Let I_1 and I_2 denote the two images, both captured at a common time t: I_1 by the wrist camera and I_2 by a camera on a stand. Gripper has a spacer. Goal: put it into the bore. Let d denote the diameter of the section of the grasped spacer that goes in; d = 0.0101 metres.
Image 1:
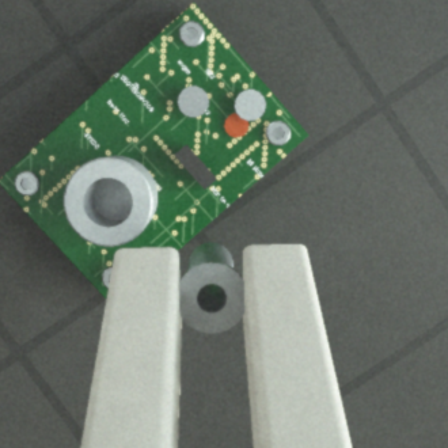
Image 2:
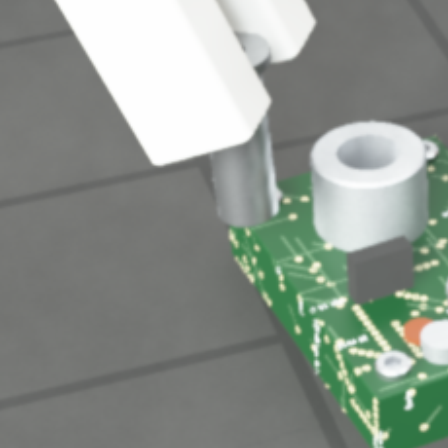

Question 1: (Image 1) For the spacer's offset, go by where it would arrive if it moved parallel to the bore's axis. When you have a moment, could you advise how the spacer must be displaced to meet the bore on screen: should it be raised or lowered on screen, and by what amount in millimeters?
Raised, 14.1 mm
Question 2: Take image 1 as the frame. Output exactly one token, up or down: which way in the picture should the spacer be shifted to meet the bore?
up
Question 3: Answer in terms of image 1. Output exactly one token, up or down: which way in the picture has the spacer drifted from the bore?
down
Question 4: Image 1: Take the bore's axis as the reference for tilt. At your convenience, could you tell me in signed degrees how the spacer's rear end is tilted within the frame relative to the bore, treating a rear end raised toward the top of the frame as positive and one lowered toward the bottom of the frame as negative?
-2°
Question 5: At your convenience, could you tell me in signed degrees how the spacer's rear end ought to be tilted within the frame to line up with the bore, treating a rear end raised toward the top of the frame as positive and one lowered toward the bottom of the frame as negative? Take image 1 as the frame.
+2°
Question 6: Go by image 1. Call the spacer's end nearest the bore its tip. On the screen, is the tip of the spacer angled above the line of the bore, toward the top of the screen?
Yes
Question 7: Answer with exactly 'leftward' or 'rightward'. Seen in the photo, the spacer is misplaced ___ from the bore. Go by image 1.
rightward
